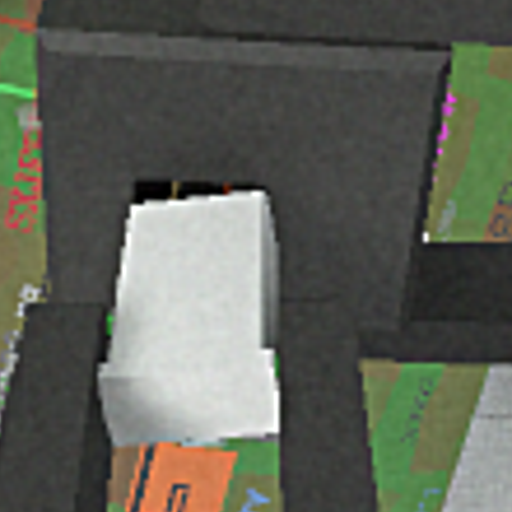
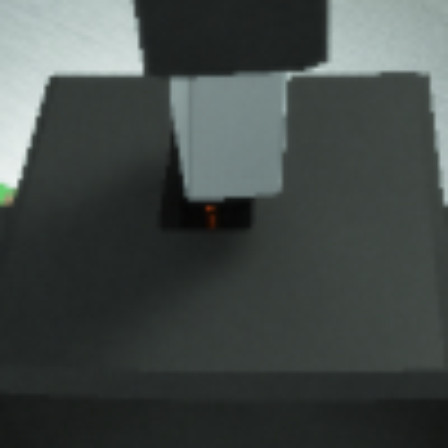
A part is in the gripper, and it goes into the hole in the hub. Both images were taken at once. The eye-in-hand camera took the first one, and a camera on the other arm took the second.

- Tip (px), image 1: [204, 227]
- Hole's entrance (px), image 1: [199, 211]
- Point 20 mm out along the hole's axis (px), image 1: [189, 338]
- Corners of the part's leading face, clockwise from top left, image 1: [129, 203], [266, 188], [277, 250], [144, 264]
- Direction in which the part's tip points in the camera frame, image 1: [-0.02, -0.40, 0.92]
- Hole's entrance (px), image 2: [210, 176]
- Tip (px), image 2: [223, 145]
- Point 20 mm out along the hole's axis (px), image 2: [195, 4]
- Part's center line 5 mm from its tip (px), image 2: [224, 104]
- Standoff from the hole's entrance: 4.5 mm
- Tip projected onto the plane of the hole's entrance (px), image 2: [226, 181]
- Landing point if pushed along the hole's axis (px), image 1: [206, 201]
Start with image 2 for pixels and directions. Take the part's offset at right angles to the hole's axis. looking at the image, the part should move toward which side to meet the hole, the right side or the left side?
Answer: the left side
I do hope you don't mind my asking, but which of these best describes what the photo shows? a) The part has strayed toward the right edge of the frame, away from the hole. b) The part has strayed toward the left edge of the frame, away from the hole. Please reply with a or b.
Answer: a
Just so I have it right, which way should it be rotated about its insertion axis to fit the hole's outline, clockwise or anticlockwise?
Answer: Clockwise
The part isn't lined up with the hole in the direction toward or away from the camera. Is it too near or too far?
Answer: Too near
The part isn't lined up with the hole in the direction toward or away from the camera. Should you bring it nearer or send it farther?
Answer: Farther
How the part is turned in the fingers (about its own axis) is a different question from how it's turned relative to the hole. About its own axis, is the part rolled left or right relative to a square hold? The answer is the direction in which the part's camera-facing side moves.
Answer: Right
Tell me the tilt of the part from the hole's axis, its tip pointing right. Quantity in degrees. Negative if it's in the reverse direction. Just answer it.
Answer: -5
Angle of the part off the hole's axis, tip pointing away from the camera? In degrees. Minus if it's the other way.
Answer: 1
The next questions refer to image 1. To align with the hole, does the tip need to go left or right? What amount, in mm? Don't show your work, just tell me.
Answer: 0.7 mm left
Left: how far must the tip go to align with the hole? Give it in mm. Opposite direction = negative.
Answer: 0.7
